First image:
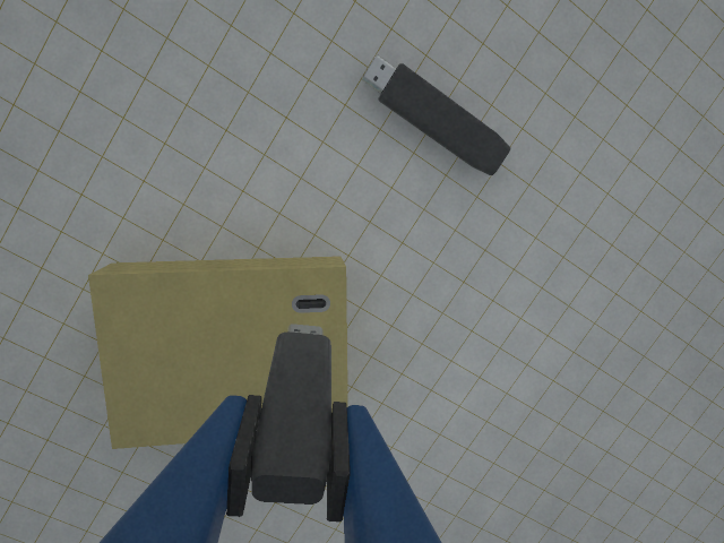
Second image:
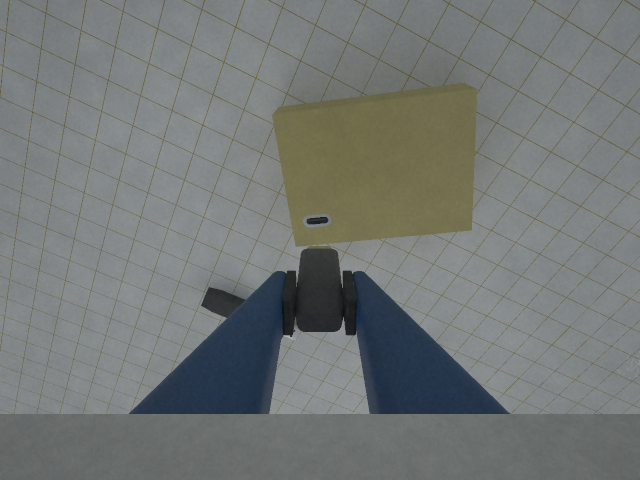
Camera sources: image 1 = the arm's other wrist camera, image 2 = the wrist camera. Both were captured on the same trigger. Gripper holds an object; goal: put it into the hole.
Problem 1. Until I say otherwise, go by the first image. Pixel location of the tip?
[305, 329]
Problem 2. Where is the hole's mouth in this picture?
[311, 303]
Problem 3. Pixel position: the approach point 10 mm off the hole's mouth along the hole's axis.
[312, 314]
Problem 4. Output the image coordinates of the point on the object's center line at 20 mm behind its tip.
[300, 376]
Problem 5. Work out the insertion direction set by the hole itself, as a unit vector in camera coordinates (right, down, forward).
[-0.13, -0.22, 0.97]
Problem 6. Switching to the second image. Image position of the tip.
[319, 249]
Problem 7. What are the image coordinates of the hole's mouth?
[317, 220]
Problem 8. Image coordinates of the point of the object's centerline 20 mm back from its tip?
[319, 272]
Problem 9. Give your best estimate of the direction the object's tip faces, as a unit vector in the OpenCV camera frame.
[0.00, -0.33, 0.94]
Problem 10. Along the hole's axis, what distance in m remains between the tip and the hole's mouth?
0.0227 m
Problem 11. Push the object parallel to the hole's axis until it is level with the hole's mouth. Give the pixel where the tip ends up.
[322, 220]
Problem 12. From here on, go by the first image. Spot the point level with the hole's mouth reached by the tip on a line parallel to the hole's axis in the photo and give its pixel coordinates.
[303, 302]
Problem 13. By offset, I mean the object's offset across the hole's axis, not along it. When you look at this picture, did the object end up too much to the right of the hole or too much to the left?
left
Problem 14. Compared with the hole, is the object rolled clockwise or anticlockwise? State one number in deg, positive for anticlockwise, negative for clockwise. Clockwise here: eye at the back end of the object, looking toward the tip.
-7
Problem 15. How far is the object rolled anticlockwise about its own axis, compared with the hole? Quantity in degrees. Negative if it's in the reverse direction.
-7
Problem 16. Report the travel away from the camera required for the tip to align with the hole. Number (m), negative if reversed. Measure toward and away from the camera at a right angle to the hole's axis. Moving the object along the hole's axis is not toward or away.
+0.0004
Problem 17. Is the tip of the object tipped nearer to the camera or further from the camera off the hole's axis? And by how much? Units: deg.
8° nearer
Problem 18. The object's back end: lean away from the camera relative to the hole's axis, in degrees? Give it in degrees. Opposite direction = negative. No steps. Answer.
+8
